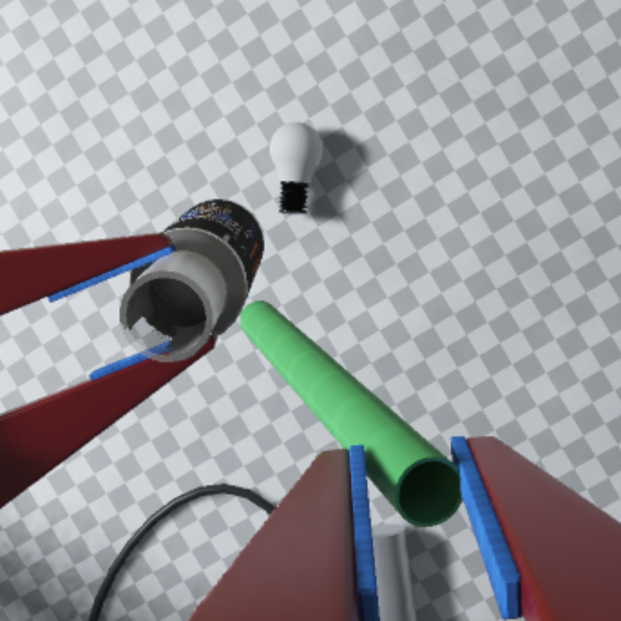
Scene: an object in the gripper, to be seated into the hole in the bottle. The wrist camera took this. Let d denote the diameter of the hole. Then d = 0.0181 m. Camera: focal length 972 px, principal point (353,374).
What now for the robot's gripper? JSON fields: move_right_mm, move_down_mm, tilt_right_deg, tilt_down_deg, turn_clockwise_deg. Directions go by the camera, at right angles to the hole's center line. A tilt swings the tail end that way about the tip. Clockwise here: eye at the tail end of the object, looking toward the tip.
{"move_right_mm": -22.4, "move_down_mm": 3.6, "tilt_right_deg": -14, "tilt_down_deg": 1, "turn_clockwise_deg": 0}
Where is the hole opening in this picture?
(166,317)
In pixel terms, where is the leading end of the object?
(259,320)
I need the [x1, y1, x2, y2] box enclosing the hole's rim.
[126, 277, 205, 355]
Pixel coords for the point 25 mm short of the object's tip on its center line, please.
(284,345)
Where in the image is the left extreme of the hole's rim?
(126,317)
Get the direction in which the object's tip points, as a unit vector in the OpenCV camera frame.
[-0.27, -0.24, 0.93]
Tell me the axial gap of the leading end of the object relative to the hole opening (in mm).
20.0
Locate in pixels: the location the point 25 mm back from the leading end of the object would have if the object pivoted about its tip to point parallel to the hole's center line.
(250,349)
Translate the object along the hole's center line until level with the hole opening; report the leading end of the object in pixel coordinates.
(264,301)
